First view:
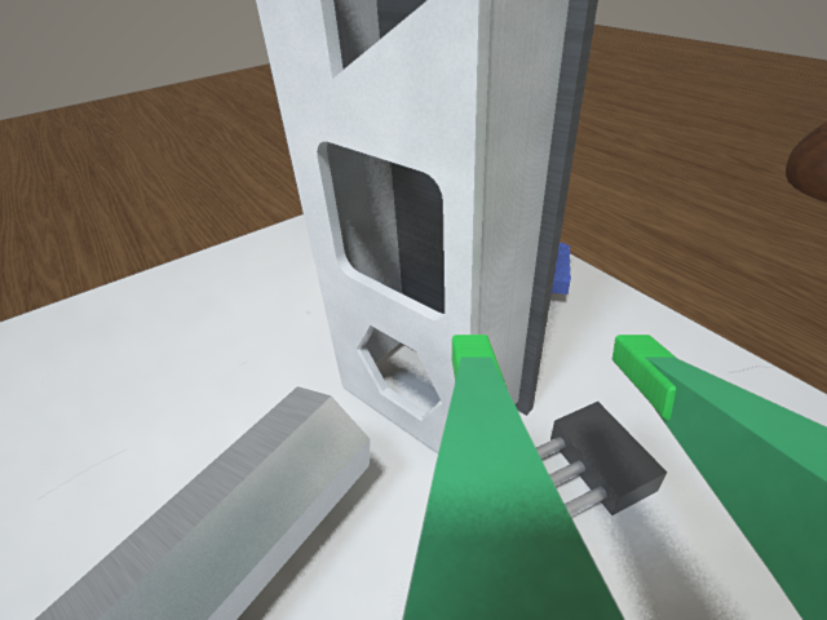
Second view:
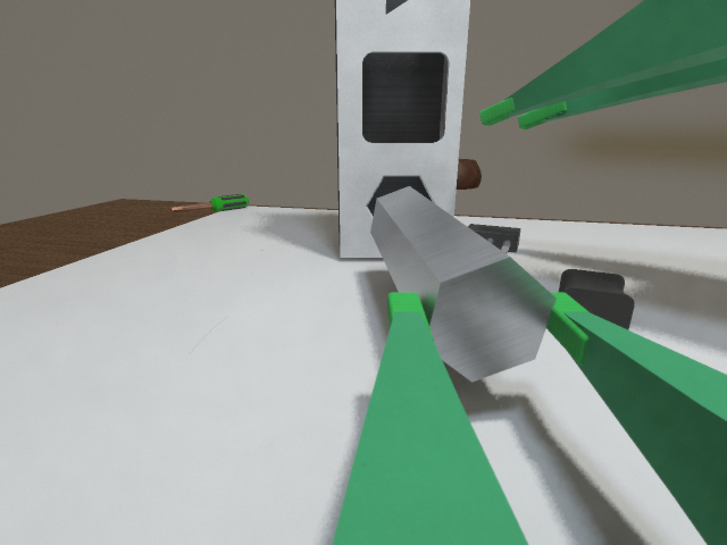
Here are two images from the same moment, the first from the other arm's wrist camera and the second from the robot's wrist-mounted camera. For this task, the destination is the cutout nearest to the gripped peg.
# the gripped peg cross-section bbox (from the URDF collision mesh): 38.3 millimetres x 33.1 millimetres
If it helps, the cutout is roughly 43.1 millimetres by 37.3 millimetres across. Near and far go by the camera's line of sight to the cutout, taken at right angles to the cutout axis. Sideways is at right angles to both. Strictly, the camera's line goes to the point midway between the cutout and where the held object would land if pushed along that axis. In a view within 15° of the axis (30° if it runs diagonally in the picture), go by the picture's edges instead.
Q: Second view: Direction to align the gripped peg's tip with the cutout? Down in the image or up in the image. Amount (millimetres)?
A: 1.6 mm up
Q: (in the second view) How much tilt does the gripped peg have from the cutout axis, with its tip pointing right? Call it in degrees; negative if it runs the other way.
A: -5
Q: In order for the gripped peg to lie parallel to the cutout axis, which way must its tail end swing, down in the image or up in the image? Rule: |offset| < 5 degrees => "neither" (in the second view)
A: neither
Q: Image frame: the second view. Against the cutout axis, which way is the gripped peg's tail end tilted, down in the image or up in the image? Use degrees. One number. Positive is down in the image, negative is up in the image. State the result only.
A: 0
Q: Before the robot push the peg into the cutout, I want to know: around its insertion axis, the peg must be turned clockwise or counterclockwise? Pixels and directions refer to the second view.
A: Clockwise
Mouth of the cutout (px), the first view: (396, 374)
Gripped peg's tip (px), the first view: (333, 426)
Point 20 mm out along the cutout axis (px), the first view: (359, 406)
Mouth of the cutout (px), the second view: (401, 206)
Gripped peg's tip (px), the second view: (402, 219)
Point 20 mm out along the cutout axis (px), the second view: (404, 213)
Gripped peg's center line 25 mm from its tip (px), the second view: (411, 230)
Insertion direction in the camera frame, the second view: [0.00, -0.33, 0.94]
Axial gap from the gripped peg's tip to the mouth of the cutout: 31.1 mm
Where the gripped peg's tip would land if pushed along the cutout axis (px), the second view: (397, 209)
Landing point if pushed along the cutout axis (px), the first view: (393, 374)
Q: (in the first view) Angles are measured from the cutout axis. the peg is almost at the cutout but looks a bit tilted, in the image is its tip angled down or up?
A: its tip is angled up.
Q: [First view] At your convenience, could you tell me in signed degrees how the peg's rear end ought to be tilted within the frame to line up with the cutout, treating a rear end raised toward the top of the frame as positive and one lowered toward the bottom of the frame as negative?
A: +5°
